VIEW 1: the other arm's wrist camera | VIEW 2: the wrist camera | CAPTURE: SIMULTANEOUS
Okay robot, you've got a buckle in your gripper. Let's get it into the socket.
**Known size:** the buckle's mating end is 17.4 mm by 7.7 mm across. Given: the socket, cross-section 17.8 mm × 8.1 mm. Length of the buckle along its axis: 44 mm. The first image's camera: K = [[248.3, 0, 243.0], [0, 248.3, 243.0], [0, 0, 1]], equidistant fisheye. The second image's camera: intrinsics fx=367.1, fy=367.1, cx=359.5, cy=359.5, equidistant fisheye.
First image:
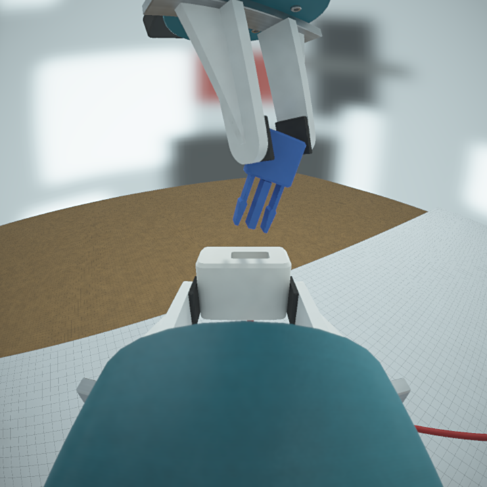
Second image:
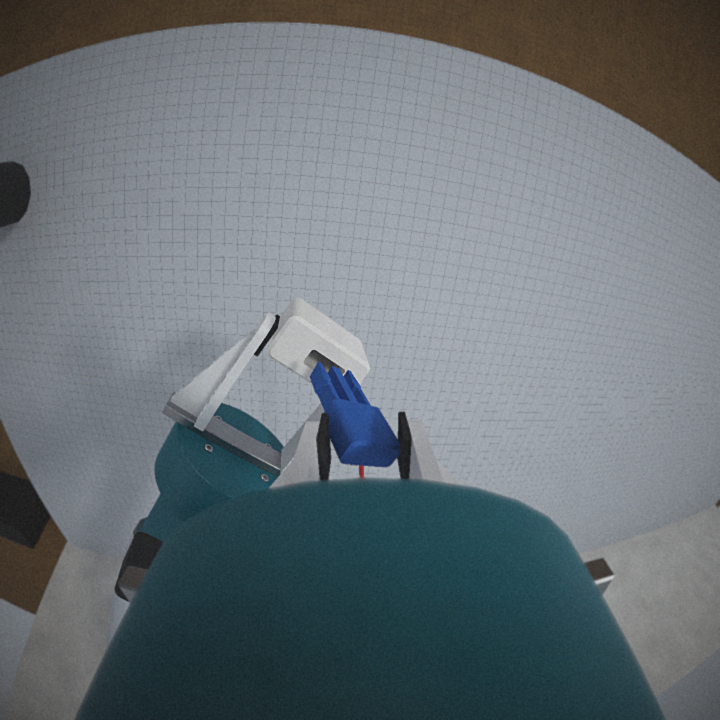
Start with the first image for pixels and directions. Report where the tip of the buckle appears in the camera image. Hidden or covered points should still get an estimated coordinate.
(249, 226)

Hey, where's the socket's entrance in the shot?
(250, 255)

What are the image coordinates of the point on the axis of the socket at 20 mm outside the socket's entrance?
(250, 213)

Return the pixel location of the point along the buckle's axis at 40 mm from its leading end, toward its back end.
(279, 143)

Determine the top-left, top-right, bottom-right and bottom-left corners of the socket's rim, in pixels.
(231, 251), (268, 251), (270, 258), (230, 258)

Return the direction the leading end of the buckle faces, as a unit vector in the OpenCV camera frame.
[-0.32, 0.88, 0.34]

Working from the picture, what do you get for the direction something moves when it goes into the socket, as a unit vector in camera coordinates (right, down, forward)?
[0.00, 0.93, 0.36]

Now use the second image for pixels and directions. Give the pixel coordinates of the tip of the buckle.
(330, 373)

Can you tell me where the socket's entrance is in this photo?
(324, 366)

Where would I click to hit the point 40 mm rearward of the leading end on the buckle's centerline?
(368, 447)

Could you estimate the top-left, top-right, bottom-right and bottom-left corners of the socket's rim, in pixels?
(313, 348), (346, 370), (335, 383), (302, 362)

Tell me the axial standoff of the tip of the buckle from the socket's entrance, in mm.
12.9 mm

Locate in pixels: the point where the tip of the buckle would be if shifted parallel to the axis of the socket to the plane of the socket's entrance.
(328, 360)

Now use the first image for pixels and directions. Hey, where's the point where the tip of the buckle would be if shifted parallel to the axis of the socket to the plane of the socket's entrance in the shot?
(249, 252)

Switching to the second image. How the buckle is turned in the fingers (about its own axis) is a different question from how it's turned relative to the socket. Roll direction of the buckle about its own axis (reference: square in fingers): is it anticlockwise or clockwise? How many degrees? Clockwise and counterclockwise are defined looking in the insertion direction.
Clockwise, 34°

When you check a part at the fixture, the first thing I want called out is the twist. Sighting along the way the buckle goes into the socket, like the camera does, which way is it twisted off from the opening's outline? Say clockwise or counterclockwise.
counterclockwise

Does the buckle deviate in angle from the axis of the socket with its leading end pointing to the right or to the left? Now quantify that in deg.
Left, 13°

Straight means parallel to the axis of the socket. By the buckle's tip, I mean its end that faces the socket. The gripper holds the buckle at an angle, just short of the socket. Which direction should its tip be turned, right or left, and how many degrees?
Right, 13 degrees

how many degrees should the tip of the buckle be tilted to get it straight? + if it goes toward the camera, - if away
-13°

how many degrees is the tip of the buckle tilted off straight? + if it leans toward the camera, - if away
+13°

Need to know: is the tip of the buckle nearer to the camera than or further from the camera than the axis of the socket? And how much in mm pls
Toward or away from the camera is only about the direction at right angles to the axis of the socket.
Nearer, 2.8 mm

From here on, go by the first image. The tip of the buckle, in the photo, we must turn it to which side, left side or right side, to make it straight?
right

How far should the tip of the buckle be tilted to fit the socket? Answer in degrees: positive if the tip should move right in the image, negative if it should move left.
+18°
